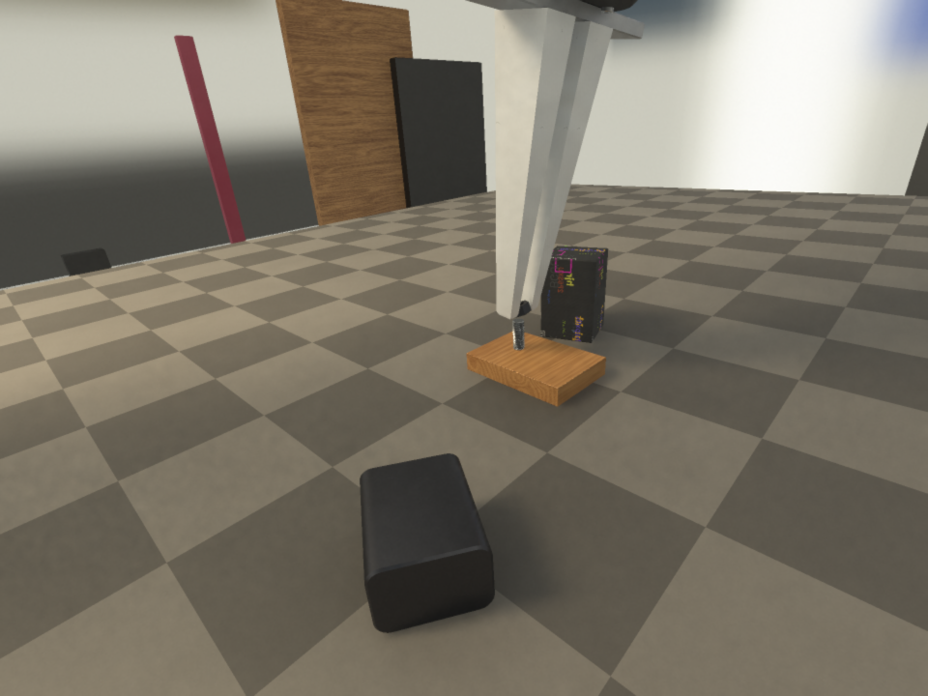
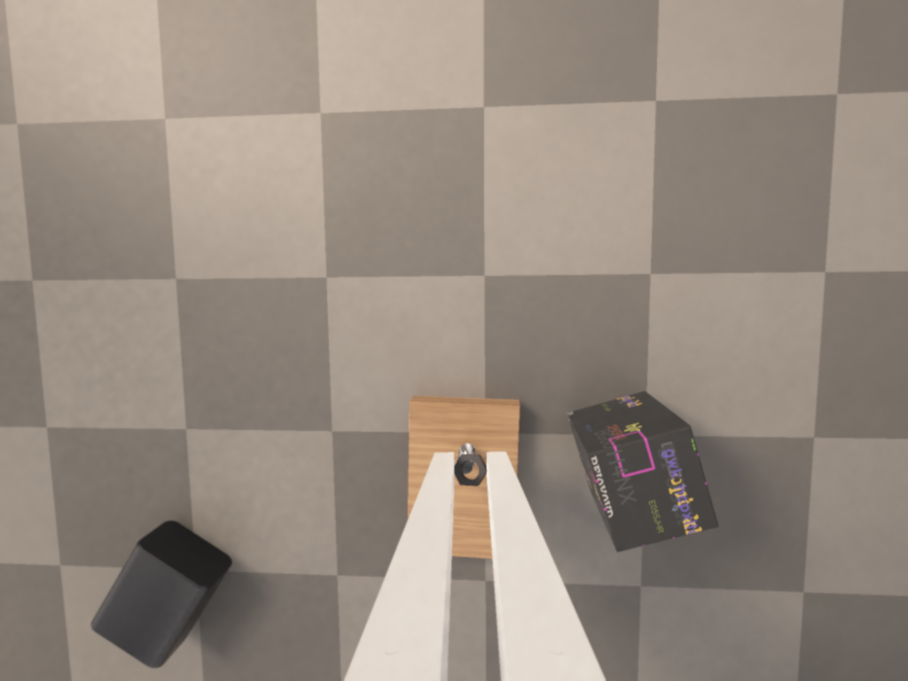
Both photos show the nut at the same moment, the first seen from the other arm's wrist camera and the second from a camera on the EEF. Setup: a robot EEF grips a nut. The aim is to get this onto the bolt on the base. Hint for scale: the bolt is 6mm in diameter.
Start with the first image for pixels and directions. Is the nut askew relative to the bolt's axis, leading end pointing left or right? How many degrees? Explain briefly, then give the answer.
Leading end at [521, 313]
10 mm back along its center line: [515, 295]
If it were straight, that would be at [521, 294]
The difference has a component of 6.0 px left
At about 2.01 px/mm, that's 6.0 / 2.01 = 3.0 mm
Its tail end leans asin(3.0 / 10) = 17° that way, so its leading end points right
Answer: Right, 17 degrees
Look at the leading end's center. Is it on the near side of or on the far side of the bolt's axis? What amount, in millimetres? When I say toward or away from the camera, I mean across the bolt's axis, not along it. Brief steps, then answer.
The first image: leading end at [521, 313], bolt at [518, 320]
The second image: leading end at [471, 469], bolt at [464, 466]
Let g be the gap along the axis, d the offset away from the first image's camera, and s the offset to the right in the first image
s ≈ 1.6 mm
In the first image it looks 3.4 mm out along the axis: 0.93 g + 0.37 d = 3.4
In the second image it looks 0.6 mm out along the axis: 0.34 g - 0.7 d + 0.62 s = 0.6
Solving: g = 2.9 mm, d = 2.0 mm
Answer: Far side, 2.0 mm
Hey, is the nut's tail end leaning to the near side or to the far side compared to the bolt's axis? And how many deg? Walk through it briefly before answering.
Leading end at [521, 313]
10 mm back along its center line: [515, 295]
If it were straight, that would be at [521, 294]
The difference has a component of 0.5 px to the far side
At about 0.65 px/mm, that's 0.5 / 0.65 = 0.8 mm
Its tail end leans asin(0.8 / 10) = 5° that way, so its leading end points to the near side
Answer: Far side, 5 degrees
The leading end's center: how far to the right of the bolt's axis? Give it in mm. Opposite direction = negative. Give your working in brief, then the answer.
Leading end at [521, 313], bolt at [518, 320]
Gap along the axis ≈ 2.9 mm
Pushed straight on, it lands at [521, 318]
Its miss has a component of 3.1 px right
Scale that way ≈ 1.97 px/mm
Offset = 3.1 / 1.97 = 1.6 mm
Answer: 1.6
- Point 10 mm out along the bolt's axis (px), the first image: [518, 301]
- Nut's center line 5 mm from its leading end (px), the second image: [469, 470]
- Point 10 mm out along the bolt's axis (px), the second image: [462, 477]
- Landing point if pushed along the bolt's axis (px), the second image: [472, 466]
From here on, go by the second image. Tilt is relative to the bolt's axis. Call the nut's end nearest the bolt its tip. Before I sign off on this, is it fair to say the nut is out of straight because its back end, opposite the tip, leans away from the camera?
No
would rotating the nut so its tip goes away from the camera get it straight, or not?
no
